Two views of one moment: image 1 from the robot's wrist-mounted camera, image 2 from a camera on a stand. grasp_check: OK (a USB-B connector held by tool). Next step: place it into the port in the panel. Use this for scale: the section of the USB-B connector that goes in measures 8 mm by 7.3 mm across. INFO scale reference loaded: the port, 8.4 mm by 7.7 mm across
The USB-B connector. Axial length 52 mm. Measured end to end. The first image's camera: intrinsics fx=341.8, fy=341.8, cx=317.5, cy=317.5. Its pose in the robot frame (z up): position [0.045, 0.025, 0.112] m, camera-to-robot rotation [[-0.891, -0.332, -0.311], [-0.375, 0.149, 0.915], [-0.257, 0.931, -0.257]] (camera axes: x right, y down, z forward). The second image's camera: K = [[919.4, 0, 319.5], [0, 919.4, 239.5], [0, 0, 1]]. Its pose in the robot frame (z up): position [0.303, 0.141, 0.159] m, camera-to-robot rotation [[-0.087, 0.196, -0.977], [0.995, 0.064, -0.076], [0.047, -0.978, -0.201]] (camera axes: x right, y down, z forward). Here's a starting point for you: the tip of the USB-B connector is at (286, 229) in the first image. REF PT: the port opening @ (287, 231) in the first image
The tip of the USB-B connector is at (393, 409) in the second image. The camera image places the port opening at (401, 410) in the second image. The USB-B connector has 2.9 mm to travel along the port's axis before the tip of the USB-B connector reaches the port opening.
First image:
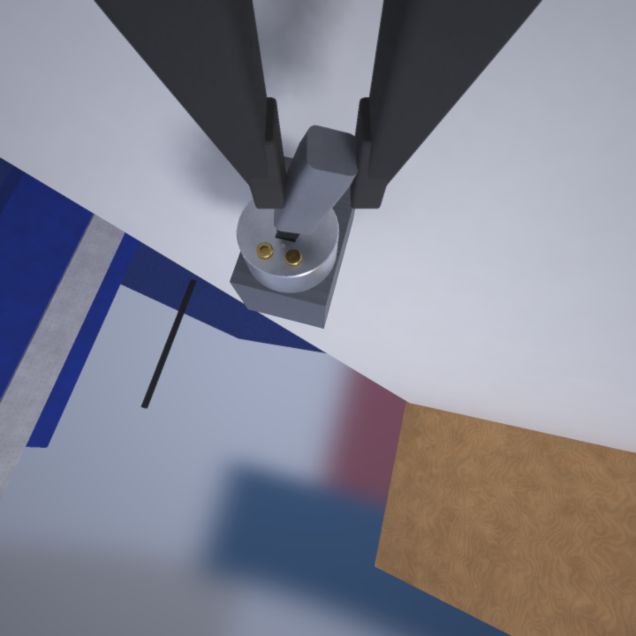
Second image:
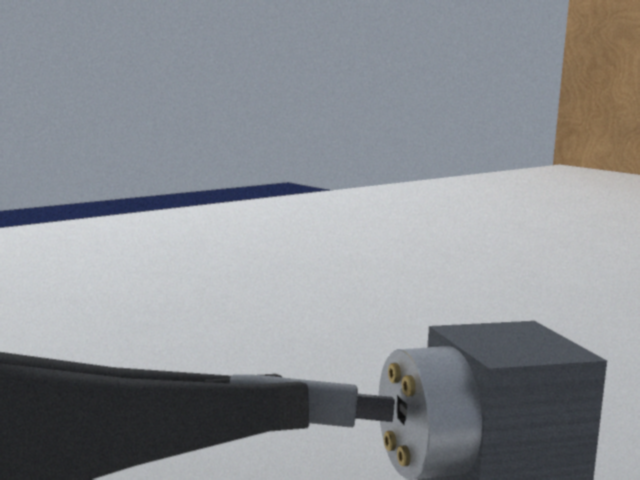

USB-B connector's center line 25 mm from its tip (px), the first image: (303, 200)
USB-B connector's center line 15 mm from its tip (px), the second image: (346, 405)
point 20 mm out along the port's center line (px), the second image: (342, 415)
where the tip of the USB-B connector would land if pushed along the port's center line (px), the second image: (401, 409)
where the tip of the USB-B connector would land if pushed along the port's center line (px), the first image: (287, 232)
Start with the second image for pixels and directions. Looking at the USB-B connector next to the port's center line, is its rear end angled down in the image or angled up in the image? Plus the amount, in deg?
10 deg up
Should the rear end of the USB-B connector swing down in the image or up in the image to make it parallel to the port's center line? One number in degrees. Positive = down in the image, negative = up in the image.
10
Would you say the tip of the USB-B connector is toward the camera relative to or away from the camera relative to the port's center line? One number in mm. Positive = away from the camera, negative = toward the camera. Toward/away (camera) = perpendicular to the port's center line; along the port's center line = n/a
0
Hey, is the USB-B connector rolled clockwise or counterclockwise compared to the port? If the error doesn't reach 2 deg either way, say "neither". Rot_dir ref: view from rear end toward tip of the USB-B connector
counterclockwise
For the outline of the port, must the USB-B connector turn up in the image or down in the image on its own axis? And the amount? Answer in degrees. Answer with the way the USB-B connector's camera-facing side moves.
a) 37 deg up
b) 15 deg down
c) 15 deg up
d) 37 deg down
b
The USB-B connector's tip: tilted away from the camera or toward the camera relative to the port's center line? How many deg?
17 deg toward
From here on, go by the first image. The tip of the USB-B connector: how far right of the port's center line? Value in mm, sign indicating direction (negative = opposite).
0
